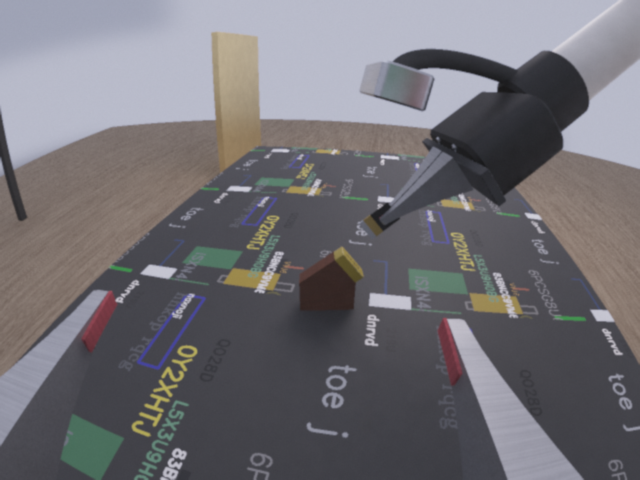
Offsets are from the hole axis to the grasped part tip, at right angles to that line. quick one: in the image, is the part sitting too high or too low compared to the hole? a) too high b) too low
a

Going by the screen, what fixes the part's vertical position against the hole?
Bring it lower
